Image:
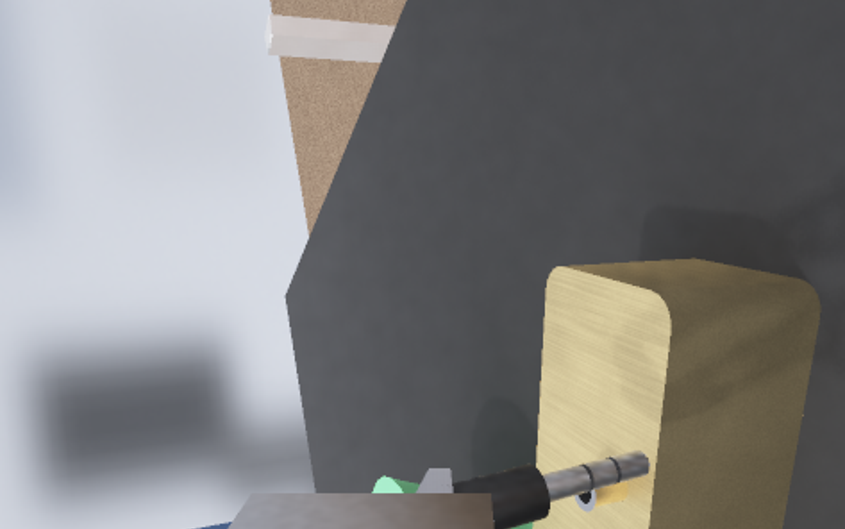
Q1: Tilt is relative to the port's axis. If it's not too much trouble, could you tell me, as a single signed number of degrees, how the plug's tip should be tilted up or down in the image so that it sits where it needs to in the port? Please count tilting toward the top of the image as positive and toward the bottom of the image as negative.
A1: -3.0°
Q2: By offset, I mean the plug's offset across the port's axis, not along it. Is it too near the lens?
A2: Yes
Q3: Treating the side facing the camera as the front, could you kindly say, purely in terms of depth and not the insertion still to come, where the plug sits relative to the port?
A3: In front of it
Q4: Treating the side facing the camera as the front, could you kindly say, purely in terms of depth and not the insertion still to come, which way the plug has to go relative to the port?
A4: Toward the back
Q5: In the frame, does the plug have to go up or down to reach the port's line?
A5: It has to go down in the frame.
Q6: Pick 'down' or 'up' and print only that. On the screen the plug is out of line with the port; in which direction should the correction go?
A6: down
